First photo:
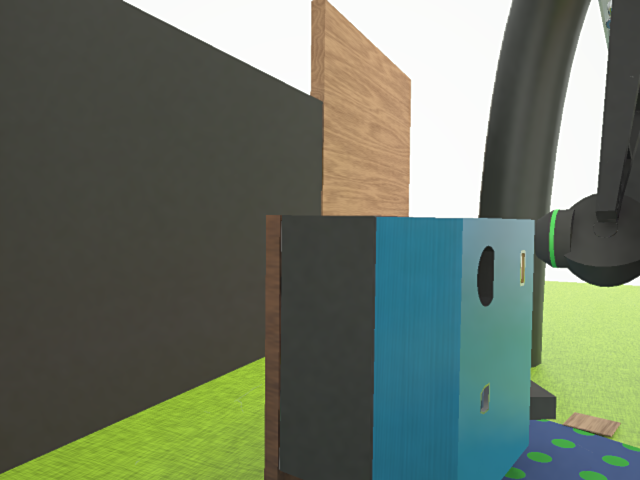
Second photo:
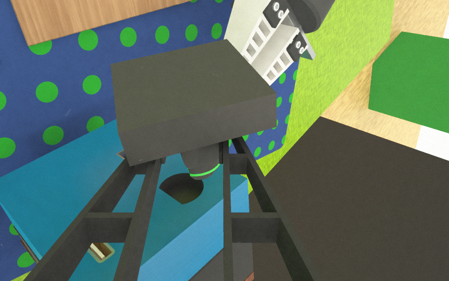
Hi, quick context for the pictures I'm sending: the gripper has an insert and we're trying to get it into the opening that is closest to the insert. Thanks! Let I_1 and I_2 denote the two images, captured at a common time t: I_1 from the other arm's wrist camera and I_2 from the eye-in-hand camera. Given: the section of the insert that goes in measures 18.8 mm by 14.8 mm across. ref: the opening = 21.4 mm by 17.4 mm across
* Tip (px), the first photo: [538, 238]
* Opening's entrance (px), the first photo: [487, 276]
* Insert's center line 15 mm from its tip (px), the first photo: [589, 239]
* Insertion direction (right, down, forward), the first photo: [-0.80, -0.03, 0.59]
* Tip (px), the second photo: [200, 169]
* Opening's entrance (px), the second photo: [180, 188]
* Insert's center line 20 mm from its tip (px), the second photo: [193, 131]
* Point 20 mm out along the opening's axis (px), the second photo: [174, 154]
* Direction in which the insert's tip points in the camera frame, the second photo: [0.10, 0.79, 0.61]
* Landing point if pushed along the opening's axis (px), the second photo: [204, 198]
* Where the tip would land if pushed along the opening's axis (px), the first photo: [486, 237]
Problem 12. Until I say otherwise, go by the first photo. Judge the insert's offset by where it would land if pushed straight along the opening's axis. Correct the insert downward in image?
Yes
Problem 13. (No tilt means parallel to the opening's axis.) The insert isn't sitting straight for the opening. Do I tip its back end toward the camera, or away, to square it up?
Toward
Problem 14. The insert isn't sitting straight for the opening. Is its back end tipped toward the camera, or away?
Away
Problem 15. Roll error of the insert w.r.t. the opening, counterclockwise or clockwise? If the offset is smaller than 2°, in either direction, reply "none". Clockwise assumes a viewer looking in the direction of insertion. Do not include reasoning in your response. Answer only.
Clockwise
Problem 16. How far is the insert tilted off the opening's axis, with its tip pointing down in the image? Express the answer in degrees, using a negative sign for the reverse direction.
0.7
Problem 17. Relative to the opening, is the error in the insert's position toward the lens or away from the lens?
Toward the lens
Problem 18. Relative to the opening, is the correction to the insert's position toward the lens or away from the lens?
Away from the lens
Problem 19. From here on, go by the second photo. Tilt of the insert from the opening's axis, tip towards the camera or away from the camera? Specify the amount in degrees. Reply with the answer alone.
1.8° away
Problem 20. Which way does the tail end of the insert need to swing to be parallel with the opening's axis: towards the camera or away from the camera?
Away
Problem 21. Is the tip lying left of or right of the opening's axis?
Right
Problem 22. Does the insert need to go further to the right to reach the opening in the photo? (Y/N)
N
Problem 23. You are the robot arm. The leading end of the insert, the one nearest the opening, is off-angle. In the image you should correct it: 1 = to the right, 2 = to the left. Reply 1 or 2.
2
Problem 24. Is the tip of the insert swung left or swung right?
It's swung right.
